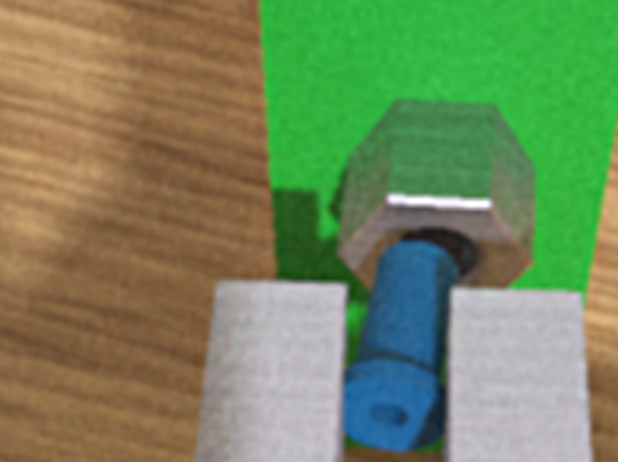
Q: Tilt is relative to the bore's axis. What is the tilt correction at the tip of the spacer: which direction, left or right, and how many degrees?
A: Left, 5°
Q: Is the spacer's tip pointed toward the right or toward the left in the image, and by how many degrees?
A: Toward the right, 5°
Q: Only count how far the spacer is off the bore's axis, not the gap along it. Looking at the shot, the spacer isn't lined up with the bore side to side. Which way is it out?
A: Left
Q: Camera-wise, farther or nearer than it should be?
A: Nearer
